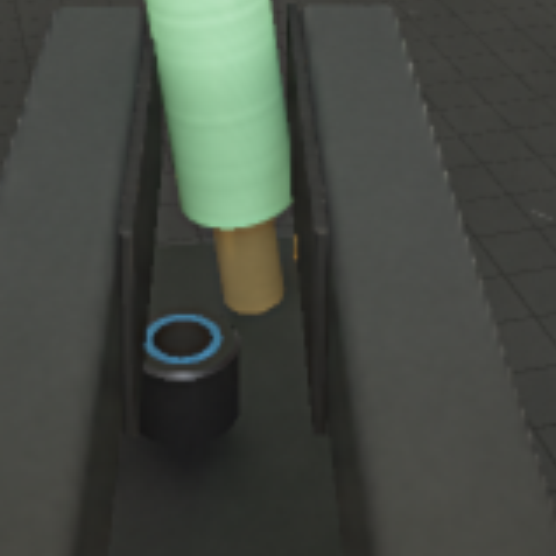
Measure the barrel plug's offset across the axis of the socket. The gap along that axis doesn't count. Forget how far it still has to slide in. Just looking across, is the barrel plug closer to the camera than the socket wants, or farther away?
closer

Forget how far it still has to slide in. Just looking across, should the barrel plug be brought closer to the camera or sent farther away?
farther away

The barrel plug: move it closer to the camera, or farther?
Farther

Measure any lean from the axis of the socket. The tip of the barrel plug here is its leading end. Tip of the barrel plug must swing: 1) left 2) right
1

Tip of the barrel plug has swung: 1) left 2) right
2

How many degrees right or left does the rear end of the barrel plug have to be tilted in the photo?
8° right.

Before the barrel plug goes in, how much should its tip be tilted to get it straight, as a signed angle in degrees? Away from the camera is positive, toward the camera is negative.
-3°

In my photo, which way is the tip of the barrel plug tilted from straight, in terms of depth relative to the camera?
Away from the camera

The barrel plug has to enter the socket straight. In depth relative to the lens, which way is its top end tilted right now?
Toward the lens

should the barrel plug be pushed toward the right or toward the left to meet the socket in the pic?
toward the left
